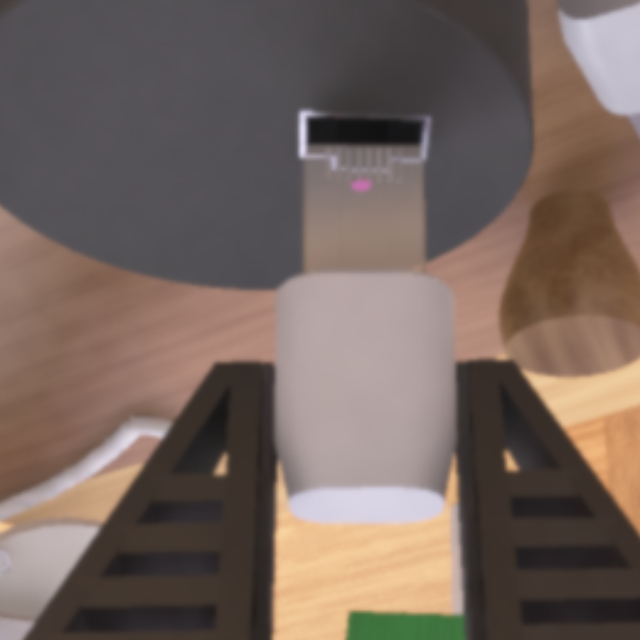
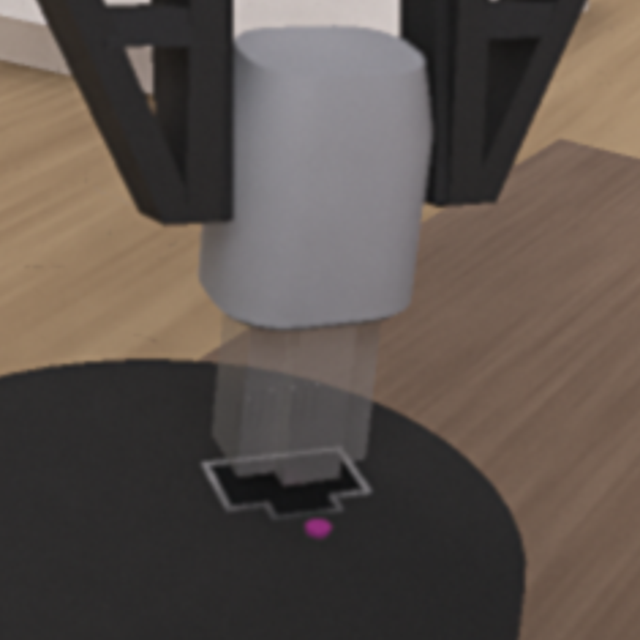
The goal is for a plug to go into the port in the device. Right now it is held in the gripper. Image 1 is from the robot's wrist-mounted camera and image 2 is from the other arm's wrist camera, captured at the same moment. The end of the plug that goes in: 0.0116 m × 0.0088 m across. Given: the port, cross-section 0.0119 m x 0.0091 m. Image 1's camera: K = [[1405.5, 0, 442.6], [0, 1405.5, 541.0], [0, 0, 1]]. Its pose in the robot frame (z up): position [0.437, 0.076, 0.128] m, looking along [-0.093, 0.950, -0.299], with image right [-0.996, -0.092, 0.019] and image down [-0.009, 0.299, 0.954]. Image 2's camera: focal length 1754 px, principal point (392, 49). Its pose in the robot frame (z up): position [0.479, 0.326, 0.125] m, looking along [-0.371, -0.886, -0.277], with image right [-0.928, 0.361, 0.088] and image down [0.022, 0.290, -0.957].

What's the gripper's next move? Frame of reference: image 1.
Swing the plug's back end 2.5° to the near side, pivoting on its tip. Turn it 2.7° clockwise, as seen from its back end. Then slide it straight in.

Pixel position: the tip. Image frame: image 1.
(364, 161)

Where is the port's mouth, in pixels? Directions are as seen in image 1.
(364, 137)

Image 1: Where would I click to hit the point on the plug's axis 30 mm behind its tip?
(366, 444)

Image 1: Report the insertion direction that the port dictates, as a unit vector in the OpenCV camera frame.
[-0.02, -0.95, 0.30]

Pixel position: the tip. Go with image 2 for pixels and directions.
(288, 448)

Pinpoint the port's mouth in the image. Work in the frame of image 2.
(286, 478)

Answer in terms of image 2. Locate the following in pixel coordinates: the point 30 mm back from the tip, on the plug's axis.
(321, 122)

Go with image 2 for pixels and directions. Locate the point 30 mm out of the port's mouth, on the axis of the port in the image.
(312, 149)

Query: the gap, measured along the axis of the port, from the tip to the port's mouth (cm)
0.28 cm

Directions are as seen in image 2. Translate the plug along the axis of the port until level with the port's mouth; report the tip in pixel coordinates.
(285, 477)

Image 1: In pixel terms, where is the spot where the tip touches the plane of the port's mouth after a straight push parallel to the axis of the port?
(364, 136)
